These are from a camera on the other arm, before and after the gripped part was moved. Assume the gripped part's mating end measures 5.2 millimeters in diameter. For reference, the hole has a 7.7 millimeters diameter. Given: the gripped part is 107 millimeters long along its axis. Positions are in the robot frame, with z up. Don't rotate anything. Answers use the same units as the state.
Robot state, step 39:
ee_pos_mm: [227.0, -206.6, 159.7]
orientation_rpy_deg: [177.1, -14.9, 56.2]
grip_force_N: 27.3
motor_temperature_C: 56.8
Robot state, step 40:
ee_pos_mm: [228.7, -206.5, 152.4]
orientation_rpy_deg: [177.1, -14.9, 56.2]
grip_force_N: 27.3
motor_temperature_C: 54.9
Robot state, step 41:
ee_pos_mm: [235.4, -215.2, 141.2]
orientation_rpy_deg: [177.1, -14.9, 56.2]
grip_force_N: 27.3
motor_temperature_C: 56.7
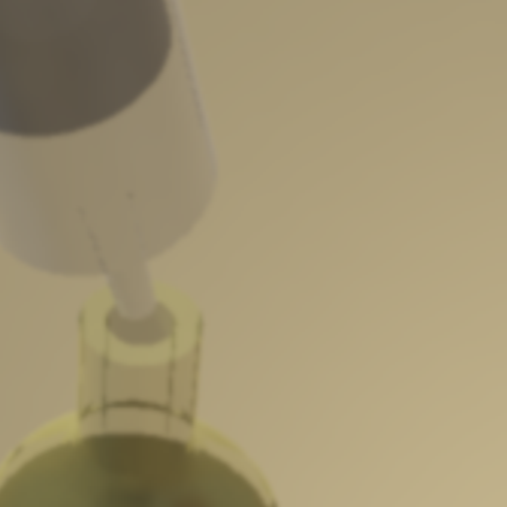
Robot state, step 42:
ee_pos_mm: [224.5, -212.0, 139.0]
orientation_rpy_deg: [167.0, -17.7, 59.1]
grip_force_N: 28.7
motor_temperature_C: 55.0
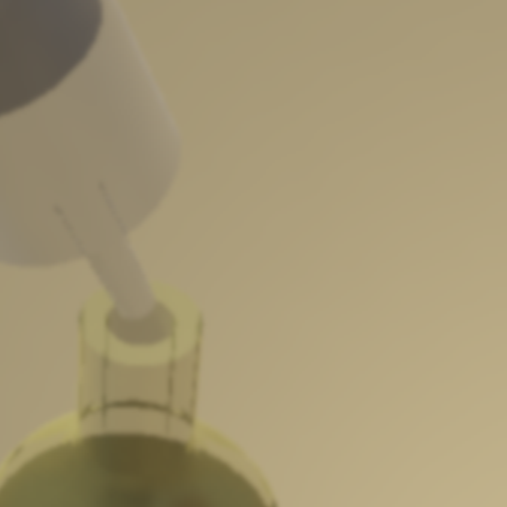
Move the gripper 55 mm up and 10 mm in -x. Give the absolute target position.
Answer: [214.5, -212.0, 194.0]
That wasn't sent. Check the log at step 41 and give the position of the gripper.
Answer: [235.4, -215.2, 141.2]
